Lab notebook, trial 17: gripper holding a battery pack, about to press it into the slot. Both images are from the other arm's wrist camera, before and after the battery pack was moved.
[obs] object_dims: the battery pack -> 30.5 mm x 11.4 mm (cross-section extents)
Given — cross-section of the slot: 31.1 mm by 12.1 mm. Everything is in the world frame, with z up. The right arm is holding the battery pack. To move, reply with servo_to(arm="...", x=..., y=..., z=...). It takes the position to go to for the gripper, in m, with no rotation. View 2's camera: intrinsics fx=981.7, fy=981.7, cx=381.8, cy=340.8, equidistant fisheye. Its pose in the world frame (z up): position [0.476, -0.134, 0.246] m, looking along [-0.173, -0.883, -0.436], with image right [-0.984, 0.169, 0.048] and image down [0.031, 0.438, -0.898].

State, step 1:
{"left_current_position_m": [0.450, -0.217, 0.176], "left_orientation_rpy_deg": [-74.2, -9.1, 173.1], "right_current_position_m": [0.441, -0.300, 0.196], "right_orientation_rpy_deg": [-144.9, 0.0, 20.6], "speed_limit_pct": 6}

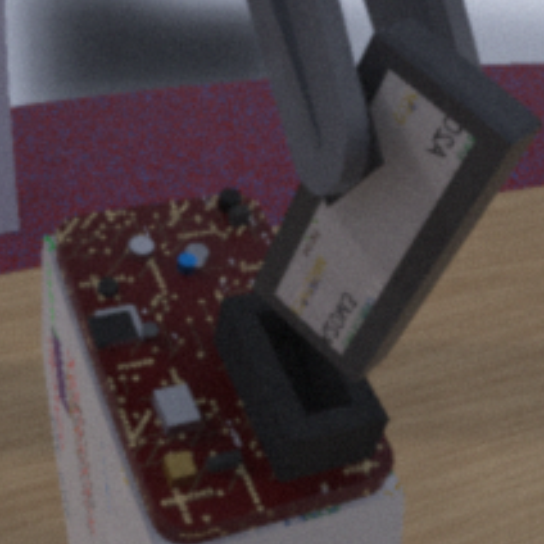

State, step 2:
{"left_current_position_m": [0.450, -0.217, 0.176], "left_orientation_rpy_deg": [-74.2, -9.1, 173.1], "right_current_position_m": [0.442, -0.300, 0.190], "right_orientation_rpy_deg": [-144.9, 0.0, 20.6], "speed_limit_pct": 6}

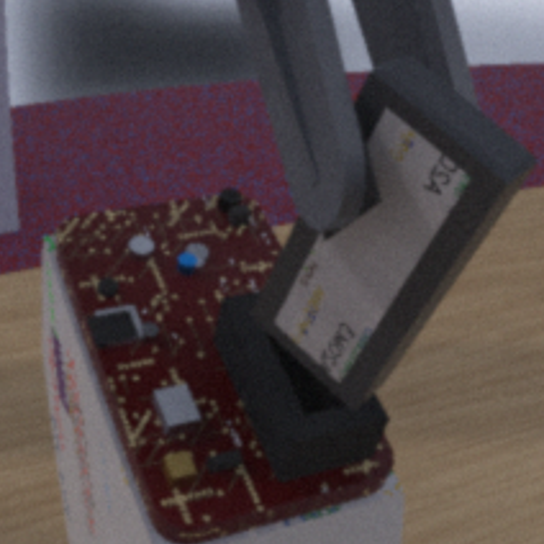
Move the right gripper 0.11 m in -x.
servo_to(arm="right", x=0.332, y=-0.300, z=0.190)
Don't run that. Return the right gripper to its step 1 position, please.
servo_to(arm="right", x=0.441, y=-0.300, z=0.196)
